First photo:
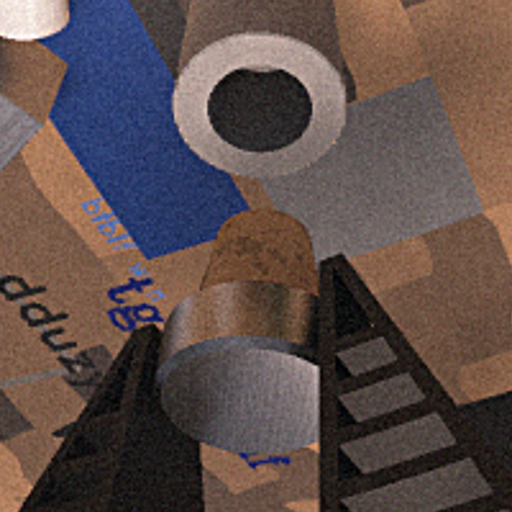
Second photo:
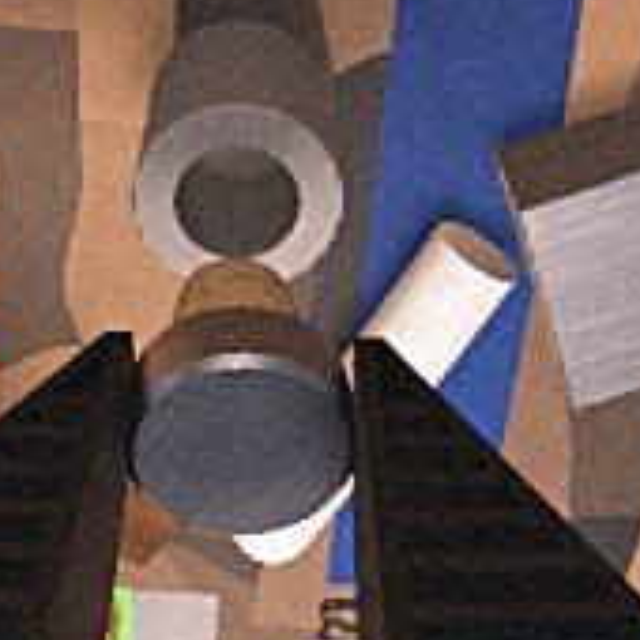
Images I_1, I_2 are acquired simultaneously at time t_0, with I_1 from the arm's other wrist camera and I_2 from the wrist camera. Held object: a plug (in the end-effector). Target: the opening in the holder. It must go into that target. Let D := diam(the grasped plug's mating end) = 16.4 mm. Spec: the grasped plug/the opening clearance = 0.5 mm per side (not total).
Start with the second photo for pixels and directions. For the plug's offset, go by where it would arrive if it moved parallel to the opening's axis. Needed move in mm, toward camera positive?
-2.1 mm
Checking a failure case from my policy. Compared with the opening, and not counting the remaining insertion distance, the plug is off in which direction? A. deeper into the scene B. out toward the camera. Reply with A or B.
B
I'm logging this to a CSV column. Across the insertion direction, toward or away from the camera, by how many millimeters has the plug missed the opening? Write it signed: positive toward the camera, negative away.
2.1
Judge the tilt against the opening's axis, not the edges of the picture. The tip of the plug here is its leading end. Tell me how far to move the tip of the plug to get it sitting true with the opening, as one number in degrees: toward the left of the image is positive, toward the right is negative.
-2°
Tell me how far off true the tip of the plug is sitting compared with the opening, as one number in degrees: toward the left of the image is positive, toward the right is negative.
2°
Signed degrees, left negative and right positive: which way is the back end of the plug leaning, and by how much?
+2°
